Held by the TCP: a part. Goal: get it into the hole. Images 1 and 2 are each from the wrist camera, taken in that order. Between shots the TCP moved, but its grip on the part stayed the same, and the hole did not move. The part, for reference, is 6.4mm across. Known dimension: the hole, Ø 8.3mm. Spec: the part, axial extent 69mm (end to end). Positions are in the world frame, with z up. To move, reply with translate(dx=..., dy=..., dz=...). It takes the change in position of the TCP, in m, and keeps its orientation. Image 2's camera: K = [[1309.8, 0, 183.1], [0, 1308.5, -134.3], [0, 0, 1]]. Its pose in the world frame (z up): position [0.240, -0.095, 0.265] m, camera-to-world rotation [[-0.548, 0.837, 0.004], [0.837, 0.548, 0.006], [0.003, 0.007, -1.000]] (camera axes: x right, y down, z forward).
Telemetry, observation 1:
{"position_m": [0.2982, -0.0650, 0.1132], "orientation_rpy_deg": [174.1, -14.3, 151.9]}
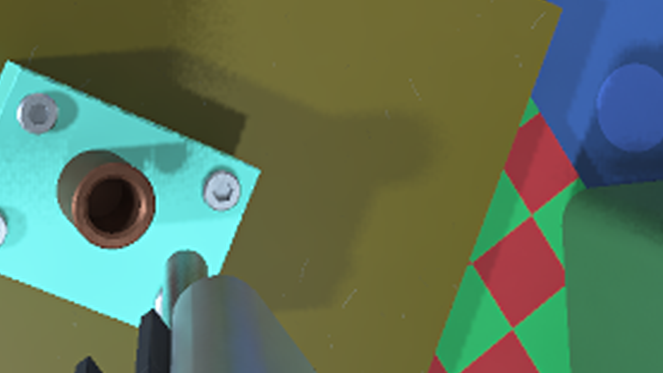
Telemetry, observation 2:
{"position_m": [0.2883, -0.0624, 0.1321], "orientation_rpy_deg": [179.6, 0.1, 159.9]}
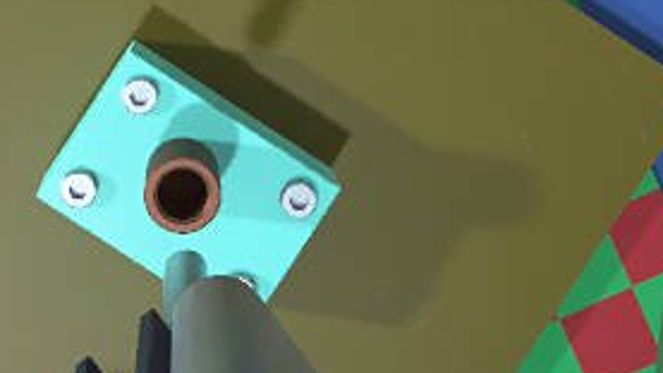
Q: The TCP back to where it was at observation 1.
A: translate(dx=0.0099, dy=-0.0026, dz=-0.0189)
